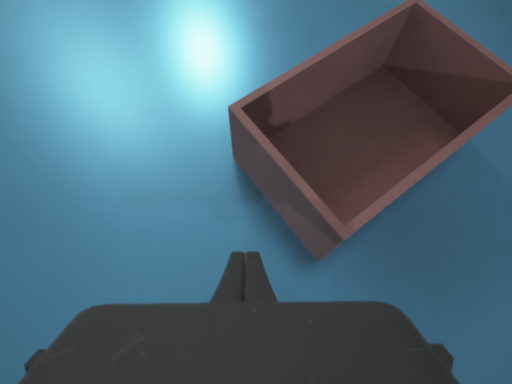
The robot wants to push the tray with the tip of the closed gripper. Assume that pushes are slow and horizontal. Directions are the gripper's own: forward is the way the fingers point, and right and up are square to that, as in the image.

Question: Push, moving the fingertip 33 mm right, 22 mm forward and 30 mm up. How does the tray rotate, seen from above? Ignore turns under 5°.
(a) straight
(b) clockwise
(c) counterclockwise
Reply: a

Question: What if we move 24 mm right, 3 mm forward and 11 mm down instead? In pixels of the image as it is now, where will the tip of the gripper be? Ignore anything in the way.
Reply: [297, 284]

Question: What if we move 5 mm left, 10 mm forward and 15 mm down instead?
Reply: [235, 284]

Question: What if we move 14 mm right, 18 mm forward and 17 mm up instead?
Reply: [275, 213]

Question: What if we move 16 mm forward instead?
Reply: [245, 249]

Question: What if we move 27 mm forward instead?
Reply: [245, 240]

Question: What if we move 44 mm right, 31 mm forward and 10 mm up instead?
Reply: [330, 219]
